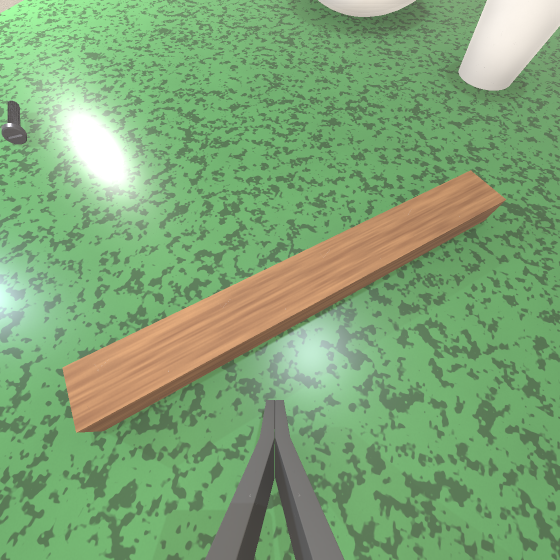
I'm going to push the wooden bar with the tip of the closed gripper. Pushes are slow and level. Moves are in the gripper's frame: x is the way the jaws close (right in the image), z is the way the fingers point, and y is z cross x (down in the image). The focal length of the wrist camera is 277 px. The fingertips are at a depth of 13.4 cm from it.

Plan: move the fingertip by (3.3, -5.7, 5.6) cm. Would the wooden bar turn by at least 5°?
No.
